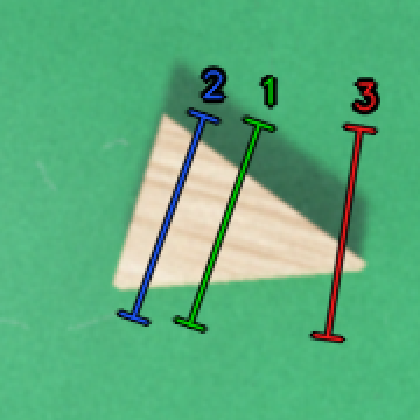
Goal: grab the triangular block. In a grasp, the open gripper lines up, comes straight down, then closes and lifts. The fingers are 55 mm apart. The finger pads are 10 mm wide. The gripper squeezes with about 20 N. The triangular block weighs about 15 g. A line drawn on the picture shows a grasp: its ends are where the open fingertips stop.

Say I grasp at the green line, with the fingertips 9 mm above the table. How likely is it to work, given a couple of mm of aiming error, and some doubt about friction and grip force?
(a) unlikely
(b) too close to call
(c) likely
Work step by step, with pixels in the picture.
Open fingertips: [190, 324] and [259, 124]
Way in: clear.
The fingers overlap it by 10 mm from their tips.
Width at the pads: 29 mm
Once gripped, the pads press on it about 20° from head-on.
Weight: about 15 g
Center of mass: [215, 224], 2 mm horizontally from the middle of where it's gripped
The pads can hold that.
Answer: c
